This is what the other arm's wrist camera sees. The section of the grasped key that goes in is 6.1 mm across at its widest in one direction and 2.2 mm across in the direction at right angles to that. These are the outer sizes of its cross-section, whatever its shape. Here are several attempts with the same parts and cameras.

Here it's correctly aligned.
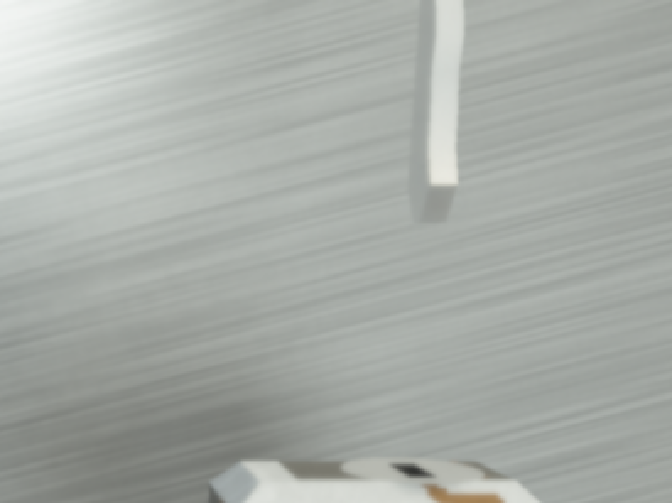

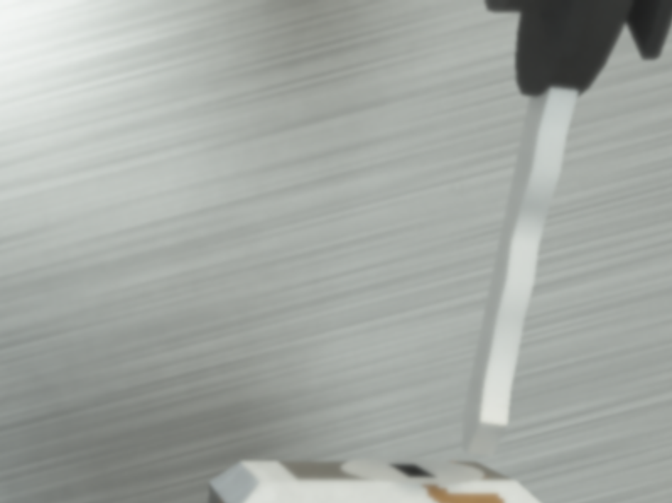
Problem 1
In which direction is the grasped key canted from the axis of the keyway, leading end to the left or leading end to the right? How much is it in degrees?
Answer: Left, 7 degrees

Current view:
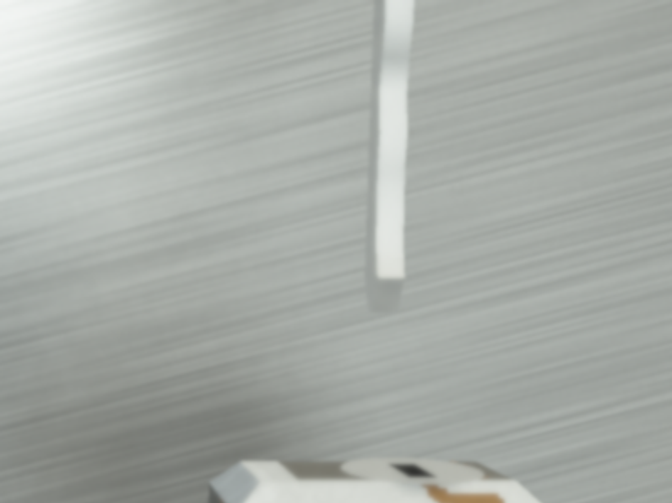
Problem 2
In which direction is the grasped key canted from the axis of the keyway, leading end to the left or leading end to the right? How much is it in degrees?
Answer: Right, 2 degrees

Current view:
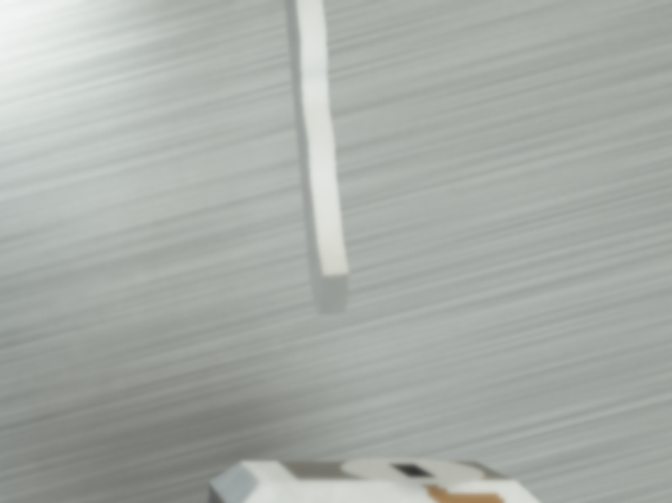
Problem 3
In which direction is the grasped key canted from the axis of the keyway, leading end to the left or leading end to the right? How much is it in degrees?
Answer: Right, 8 degrees

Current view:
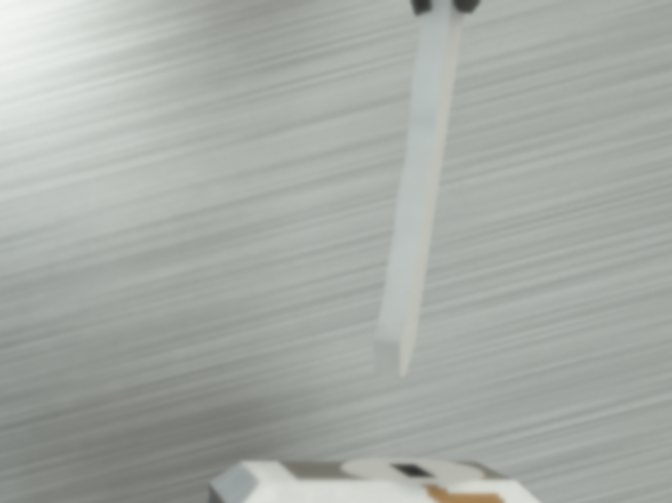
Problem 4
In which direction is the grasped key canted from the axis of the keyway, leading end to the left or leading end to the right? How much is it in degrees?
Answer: Left, 4 degrees

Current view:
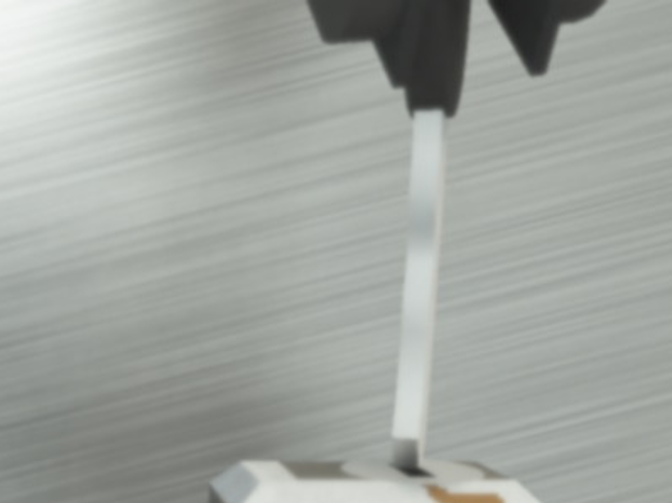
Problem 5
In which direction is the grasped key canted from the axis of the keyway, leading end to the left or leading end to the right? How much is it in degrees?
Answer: 0 degrees

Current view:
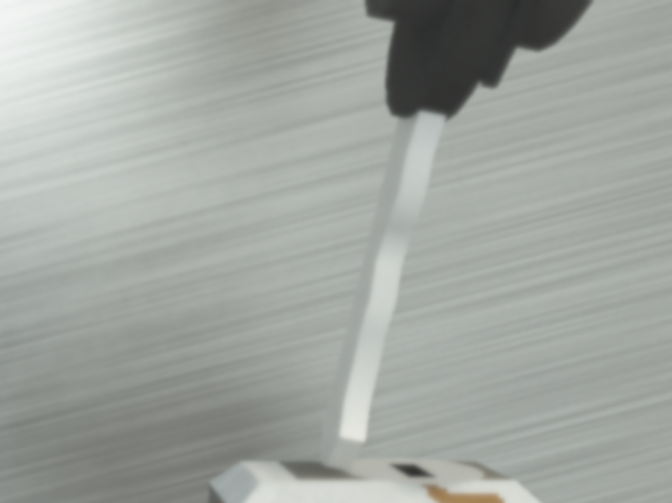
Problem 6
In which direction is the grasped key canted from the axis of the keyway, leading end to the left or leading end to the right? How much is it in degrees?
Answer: Left, 10 degrees

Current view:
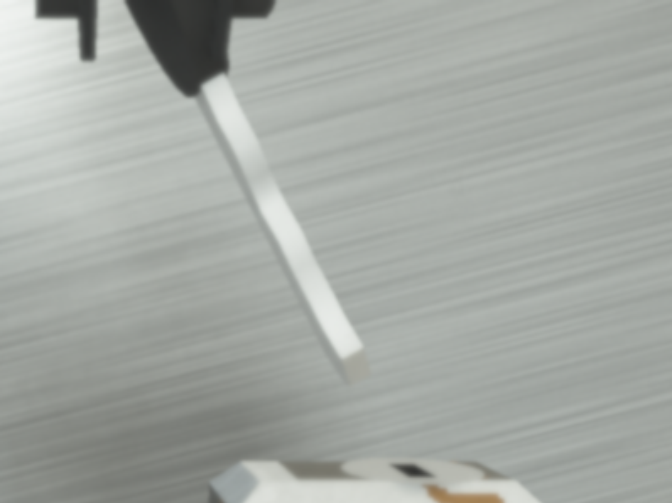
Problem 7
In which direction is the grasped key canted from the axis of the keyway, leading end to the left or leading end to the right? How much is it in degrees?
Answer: Right, 29 degrees
